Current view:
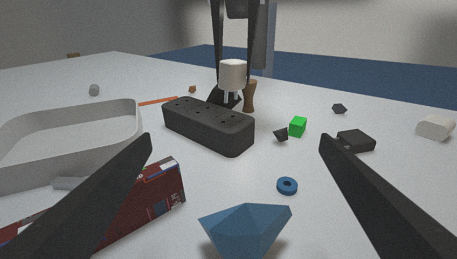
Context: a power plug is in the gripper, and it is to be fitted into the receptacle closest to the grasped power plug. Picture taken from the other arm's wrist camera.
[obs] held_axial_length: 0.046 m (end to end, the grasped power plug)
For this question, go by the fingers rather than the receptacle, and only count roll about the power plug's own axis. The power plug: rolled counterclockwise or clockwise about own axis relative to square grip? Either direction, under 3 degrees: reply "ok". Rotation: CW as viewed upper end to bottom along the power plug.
clockwise

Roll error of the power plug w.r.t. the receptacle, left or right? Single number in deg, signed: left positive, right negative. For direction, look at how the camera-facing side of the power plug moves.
-1

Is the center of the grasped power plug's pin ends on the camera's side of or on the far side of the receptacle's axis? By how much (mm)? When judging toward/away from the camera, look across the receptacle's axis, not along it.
Unclear from this view: somewhere between 7.0 mm to the camera's side and 5.0 mm to the far side. I'd look again from closer, or from another side.

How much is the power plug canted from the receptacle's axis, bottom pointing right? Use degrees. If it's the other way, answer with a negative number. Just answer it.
-6

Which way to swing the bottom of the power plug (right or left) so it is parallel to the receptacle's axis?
right
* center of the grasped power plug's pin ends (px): [230, 101]
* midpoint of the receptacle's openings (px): [227, 119]
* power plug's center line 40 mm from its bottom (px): [233, 66]
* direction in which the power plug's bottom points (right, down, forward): [-0.08, 0.89, 0.46]
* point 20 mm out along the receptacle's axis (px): [227, 104]
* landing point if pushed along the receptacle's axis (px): [231, 120]
